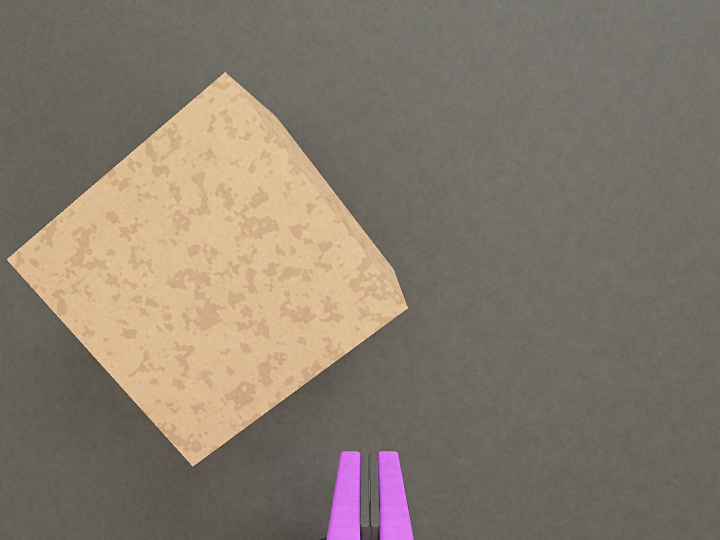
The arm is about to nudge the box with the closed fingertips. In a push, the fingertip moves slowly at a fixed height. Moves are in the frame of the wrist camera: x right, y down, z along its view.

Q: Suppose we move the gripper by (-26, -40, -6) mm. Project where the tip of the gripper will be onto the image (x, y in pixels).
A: (267, 329)

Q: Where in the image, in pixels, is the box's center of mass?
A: (240, 265)

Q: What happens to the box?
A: It slides along with almost no turn.

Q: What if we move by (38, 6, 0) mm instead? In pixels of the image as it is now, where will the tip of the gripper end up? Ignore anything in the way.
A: (509, 496)

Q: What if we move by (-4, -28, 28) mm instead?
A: (354, 353)

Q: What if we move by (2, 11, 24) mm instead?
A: (373, 475)
